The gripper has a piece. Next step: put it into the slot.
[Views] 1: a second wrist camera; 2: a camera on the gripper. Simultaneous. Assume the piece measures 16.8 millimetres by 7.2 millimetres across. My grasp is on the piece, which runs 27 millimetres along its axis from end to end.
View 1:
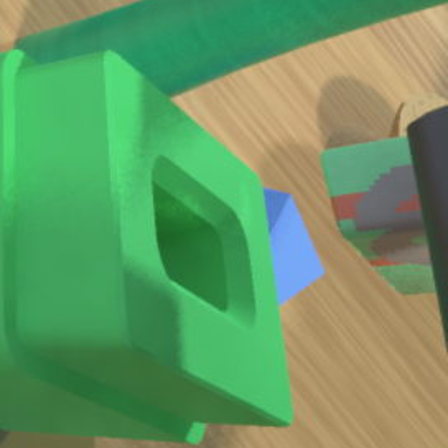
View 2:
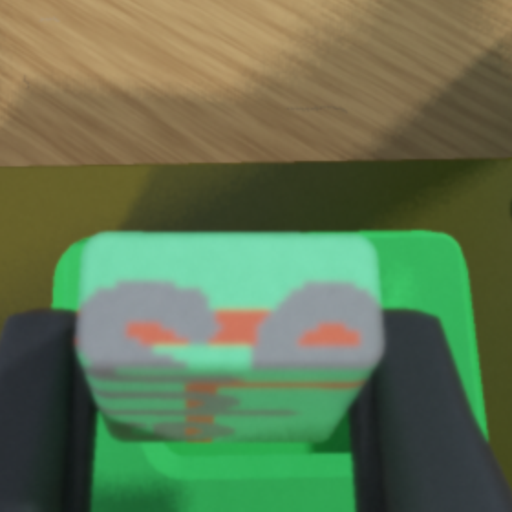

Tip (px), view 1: (360, 225)
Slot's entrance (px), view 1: (206, 245)
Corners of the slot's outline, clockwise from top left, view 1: (158, 168), (240, 229), (250, 316), (166, 263)
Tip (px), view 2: (220, 388)
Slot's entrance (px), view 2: (268, 395)
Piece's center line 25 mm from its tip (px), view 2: (229, 308)
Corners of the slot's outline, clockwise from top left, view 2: (161, 342), (372, 338), (380, 451), (159, 455)
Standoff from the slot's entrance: 13 mm
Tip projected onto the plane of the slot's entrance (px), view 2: (220, 405)
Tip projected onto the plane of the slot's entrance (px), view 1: (188, 238)

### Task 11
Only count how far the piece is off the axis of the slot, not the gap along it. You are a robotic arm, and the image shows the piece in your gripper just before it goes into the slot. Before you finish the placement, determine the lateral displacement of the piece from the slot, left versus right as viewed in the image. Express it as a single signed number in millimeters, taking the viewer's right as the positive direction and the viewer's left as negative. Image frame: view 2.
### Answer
-4 mm

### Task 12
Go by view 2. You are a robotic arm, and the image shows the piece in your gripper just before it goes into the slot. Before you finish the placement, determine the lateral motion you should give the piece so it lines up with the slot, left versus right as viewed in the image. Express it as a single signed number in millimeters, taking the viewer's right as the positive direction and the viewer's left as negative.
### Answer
+4 mm

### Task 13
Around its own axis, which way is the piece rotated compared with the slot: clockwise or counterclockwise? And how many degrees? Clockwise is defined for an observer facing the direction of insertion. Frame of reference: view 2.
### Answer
Clockwise, 1°

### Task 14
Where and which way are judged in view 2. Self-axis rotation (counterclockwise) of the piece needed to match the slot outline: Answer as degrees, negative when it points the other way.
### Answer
1

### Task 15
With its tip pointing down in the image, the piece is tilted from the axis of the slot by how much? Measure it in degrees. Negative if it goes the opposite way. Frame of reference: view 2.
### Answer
4

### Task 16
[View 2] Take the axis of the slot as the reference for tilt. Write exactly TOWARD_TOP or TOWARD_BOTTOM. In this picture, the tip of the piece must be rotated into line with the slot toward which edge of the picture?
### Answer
TOWARD_TOP

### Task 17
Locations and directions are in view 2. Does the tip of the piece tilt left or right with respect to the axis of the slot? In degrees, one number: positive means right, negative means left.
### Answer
-1

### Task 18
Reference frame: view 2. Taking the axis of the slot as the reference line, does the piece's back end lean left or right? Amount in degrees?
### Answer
Right, 1°

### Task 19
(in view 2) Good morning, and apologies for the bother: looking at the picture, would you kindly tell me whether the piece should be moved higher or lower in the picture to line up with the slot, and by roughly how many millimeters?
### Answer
Higher, by 1 mm

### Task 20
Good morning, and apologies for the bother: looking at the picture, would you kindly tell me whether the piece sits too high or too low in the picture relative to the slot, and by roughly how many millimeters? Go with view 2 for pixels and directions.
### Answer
Too low, by 1 mm

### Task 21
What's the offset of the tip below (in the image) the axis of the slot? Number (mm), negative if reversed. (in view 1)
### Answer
-1
